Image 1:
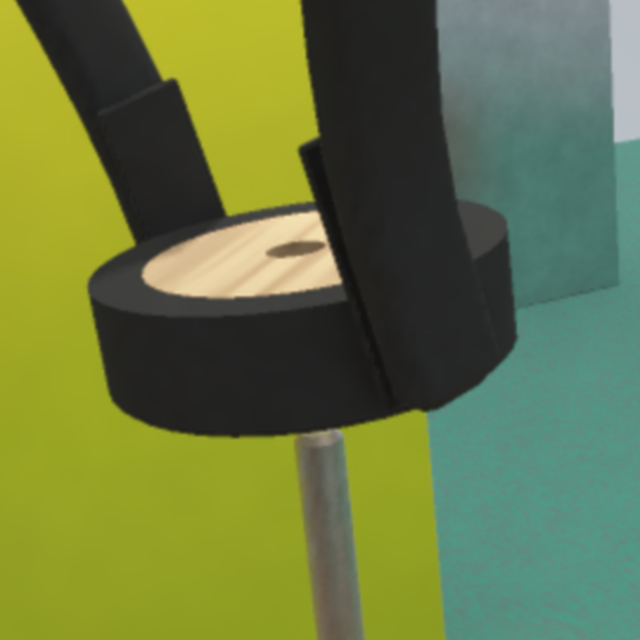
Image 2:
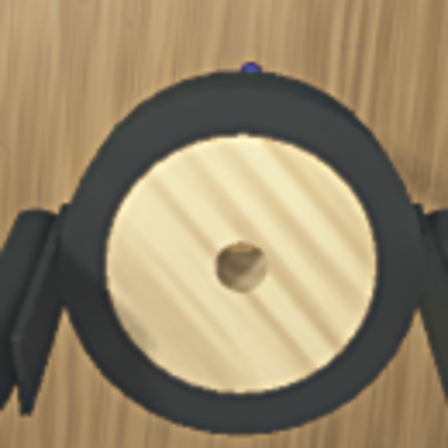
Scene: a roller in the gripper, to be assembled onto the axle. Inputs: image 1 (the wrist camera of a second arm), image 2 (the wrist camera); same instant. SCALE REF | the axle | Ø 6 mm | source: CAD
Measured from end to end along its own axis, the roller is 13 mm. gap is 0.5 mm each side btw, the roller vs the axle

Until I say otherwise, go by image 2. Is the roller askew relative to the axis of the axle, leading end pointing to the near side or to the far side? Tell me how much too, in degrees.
2.8 degrees to the near side
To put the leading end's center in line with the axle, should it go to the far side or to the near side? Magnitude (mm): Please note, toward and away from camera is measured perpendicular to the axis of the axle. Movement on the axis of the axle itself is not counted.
0.3 mm to the far side
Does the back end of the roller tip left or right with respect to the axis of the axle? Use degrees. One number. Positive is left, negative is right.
-1.3
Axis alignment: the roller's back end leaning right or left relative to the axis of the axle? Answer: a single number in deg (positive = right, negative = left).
+1.3
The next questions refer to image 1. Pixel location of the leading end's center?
[311, 360]
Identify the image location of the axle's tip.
[317, 430]
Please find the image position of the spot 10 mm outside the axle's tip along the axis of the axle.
[308, 349]
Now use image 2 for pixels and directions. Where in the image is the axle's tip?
[242, 213]
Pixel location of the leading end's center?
[241, 229]
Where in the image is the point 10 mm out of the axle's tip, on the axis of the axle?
[241, 234]
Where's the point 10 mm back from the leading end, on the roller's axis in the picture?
[241, 256]
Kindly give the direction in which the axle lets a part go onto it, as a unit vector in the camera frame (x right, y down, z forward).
[0.02, -0.09, 1.00]
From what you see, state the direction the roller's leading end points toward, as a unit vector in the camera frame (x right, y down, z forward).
[0.00, -0.14, 0.99]
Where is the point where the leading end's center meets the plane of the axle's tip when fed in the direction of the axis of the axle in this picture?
[242, 211]
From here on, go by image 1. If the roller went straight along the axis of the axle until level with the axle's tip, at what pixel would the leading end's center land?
[319, 430]
